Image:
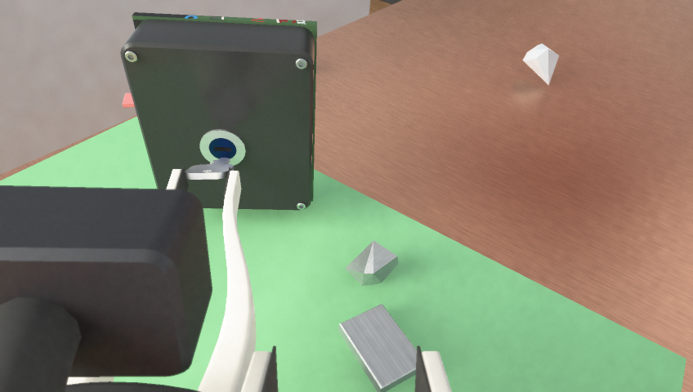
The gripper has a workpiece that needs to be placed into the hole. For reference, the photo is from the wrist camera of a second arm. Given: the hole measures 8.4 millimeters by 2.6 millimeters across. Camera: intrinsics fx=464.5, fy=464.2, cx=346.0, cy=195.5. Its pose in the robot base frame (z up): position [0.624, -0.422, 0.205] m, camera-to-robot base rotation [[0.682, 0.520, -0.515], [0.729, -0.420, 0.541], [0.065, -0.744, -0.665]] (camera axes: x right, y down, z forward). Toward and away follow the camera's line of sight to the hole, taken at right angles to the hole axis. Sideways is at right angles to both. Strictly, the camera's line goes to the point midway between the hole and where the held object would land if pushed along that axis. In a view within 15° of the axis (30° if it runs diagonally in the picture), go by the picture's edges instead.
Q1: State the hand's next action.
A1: Swing the workpiece's rear end 9° right and 25° away from the camera, pivoting on its tip. Twist it 3° clockwise, as seen from its rear end. Move the workpiece 1.7 mm left and 6.0 mm towards the camera. Then push it straight in.
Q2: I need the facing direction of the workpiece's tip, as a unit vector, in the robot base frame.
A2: [-0.66, 0.60, -0.45]
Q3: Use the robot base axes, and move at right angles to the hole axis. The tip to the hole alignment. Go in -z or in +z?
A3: +z
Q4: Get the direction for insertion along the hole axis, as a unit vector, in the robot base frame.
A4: [-0.76, 0.65, 0.00]
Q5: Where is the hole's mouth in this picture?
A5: (222, 149)
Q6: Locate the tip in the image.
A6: (223, 159)
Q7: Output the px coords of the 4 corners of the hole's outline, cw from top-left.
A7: (214, 146), (230, 147), (231, 151), (214, 150)
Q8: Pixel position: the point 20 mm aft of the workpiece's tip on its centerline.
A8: (214, 167)
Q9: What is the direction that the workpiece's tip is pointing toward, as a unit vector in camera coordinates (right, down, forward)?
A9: [-0.05, -0.26, 0.96]
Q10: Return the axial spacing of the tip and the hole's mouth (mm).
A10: 0.6
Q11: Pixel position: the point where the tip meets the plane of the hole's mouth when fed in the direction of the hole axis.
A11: (223, 158)
